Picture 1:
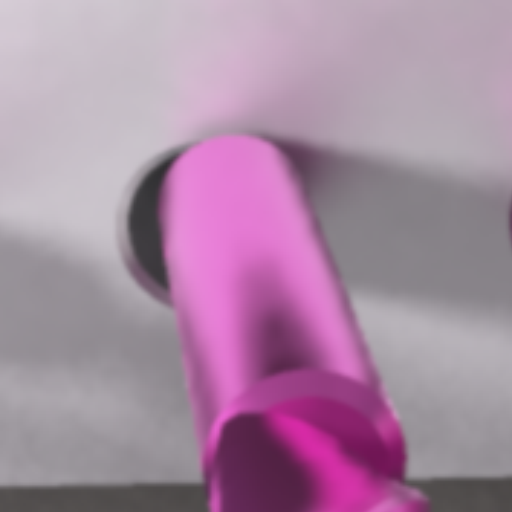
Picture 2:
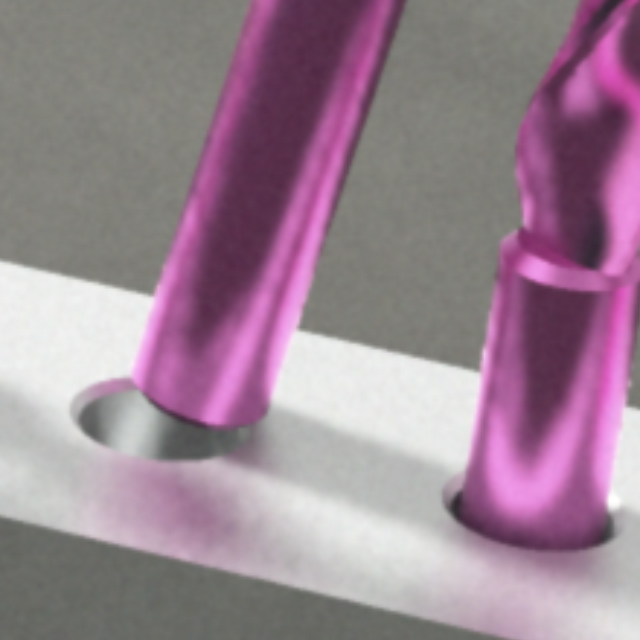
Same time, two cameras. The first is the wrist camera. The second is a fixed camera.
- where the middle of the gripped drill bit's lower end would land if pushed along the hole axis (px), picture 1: [232, 198]

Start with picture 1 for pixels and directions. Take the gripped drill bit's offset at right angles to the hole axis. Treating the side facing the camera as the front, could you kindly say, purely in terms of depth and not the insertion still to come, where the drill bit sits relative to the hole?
In front of it

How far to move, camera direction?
3 mm away from the camera.
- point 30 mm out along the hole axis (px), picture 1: [163, 410]
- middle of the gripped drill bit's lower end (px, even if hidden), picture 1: [231, 203]

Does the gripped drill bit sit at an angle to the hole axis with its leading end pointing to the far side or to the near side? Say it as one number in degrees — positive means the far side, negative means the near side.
+5

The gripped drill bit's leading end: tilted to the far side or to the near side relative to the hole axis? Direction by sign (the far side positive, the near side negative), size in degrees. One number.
+5
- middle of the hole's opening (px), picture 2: [160, 418]
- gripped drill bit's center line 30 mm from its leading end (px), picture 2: [314, 42]
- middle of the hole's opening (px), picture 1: [208, 230]
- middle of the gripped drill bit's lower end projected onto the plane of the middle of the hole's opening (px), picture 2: [194, 411]
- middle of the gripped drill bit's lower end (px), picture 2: [195, 400]
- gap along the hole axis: 1 mm
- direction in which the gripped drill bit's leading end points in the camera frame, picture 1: [-0.12, -0.29, 0.95]
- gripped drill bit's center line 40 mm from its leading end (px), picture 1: [291, 416]
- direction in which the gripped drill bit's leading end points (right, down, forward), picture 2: [-0.26, 0.85, 0.46]

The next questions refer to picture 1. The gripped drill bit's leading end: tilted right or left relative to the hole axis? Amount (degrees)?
left, 8°

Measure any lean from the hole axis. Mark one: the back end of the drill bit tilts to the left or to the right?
right
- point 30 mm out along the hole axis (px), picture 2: [208, 47]
